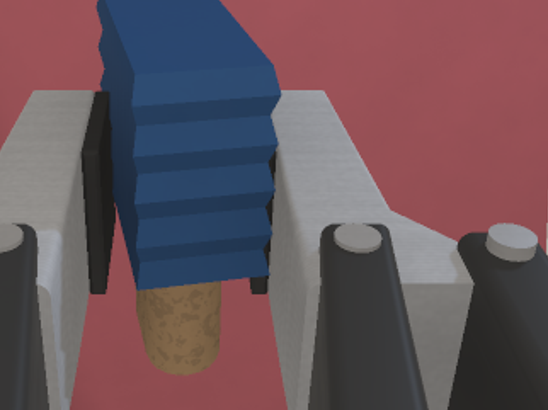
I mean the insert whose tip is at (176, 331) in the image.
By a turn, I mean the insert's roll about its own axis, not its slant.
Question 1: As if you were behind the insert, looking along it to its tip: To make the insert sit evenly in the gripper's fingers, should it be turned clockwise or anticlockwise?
clockwise
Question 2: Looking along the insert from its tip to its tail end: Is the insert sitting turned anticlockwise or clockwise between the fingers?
clockwise
